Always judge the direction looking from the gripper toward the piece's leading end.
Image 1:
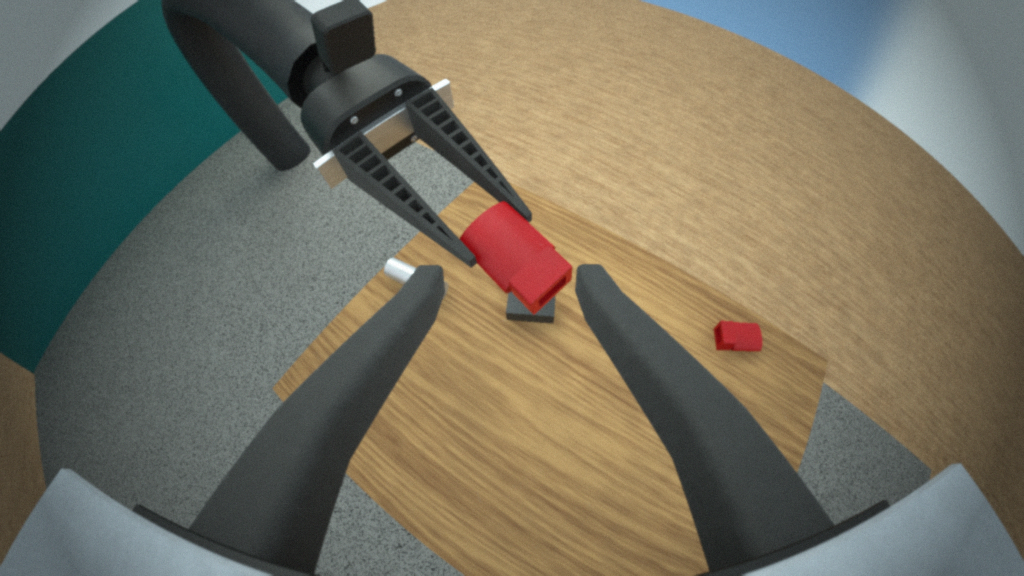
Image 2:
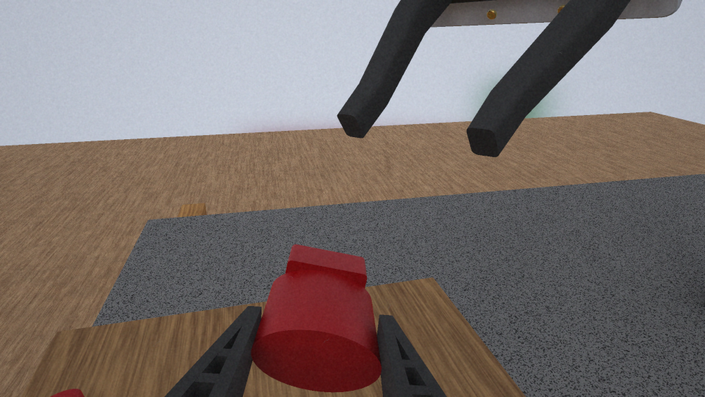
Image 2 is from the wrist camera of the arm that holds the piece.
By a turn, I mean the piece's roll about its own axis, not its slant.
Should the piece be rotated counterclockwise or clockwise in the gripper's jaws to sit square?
Counterclockwise
